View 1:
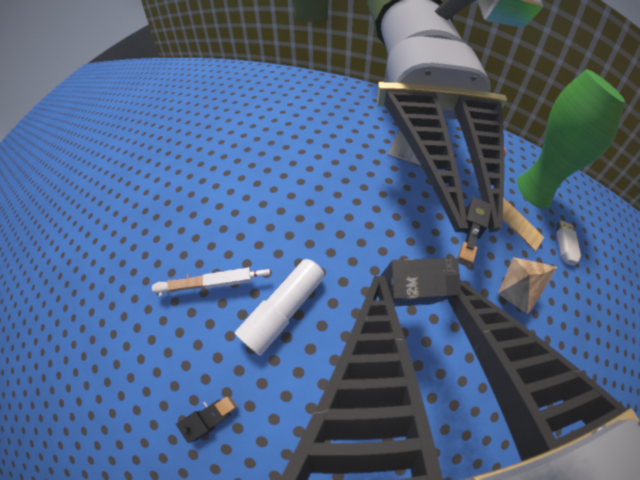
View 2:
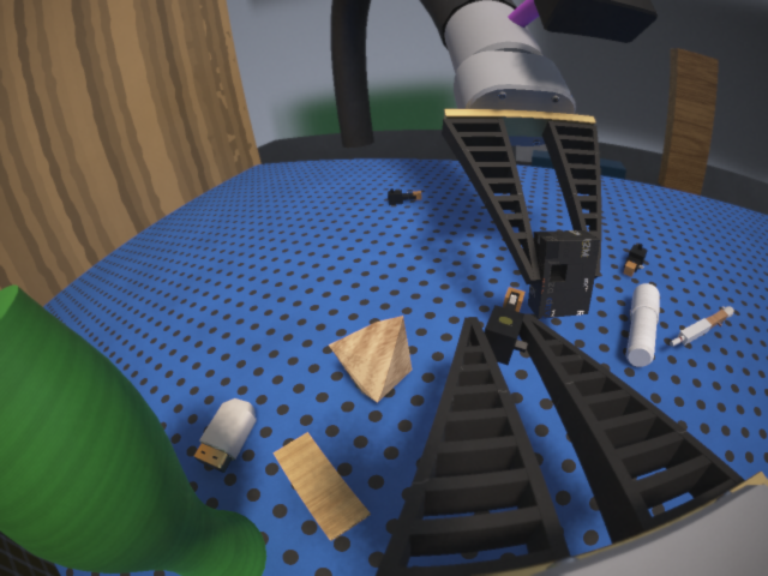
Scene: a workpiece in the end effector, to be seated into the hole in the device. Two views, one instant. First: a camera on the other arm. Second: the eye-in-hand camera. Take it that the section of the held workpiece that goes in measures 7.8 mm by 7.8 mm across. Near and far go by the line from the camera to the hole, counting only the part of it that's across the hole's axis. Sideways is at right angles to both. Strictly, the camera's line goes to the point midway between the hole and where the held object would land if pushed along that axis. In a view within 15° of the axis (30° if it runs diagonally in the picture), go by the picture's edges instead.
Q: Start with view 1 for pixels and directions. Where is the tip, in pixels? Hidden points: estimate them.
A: (464, 262)
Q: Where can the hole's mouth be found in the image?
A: (429, 266)
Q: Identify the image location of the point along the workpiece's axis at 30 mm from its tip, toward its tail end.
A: (476, 217)
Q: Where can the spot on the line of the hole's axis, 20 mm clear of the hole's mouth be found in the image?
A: (425, 227)
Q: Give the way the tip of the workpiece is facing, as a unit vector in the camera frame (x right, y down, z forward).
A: [-0.47, 0.81, -0.35]
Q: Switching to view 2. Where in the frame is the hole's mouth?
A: (558, 273)
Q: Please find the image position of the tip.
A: (515, 296)
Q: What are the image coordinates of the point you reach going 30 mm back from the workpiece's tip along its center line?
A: (501, 335)
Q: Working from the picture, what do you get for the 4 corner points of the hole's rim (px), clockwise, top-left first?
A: (551, 265), (567, 264), (565, 281), (550, 282)
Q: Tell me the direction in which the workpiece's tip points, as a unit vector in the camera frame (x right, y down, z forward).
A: [0.48, -0.49, 0.73]
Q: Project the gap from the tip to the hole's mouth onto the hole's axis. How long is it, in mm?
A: 4 mm
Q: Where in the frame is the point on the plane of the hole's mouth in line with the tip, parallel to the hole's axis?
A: (512, 292)
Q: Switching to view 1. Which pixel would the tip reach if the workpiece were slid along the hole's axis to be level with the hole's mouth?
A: (465, 269)
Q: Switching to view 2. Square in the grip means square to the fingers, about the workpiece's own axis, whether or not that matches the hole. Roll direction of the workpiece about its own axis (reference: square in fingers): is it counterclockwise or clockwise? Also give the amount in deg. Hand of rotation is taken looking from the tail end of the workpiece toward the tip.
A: clockwise, 5°
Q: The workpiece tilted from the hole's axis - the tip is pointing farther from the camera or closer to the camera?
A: farther
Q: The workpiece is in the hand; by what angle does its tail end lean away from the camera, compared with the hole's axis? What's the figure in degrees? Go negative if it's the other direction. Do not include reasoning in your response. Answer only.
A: -15
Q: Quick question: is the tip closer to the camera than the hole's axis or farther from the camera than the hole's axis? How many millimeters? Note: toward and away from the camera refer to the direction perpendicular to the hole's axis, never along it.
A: closer, 10 mm
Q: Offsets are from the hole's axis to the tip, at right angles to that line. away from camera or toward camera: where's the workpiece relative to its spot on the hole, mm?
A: toward camera, 10 mm
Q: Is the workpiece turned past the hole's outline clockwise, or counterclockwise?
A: clockwise
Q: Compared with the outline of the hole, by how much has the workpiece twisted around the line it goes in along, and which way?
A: Clockwise, 8°.
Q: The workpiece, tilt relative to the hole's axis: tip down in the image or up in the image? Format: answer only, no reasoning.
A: up
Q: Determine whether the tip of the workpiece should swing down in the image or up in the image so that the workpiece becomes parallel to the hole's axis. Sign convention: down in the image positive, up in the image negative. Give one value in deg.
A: +24
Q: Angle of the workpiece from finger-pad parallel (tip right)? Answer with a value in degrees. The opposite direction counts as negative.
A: +27
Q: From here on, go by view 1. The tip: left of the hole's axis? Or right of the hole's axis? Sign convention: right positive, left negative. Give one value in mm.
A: +18
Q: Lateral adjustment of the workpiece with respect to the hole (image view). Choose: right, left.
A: Left
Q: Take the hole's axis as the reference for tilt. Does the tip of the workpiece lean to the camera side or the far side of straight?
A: It leans to the camera side, by 17°.
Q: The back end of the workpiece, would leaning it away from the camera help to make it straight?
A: No
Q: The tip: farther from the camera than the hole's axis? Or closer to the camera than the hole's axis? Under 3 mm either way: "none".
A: farther
